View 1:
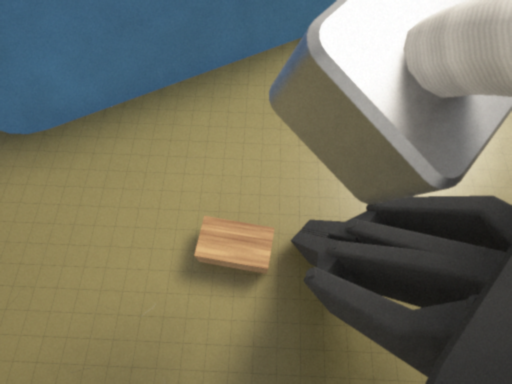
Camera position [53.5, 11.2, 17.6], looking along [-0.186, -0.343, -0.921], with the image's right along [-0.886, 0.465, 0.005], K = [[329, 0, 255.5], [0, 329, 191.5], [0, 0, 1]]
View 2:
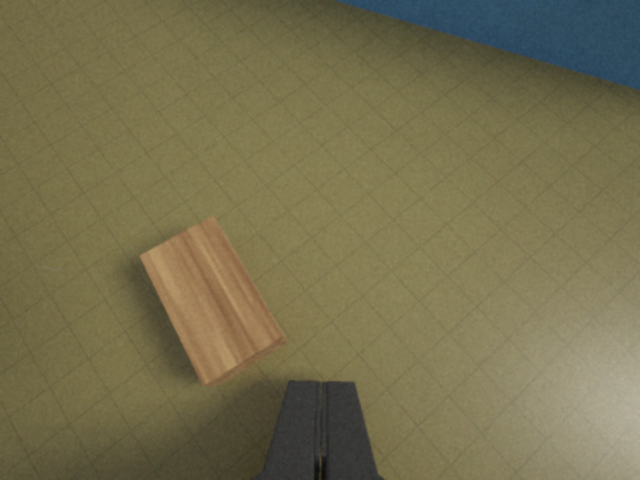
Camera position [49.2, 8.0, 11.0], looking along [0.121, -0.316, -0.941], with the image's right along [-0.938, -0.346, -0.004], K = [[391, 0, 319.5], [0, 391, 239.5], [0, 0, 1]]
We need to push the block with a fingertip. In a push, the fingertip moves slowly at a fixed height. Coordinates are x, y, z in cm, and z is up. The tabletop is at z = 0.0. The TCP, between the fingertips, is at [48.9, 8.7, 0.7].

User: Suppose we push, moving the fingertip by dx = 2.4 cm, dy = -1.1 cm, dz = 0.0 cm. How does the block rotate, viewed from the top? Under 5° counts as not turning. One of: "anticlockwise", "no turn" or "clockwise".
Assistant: no turn
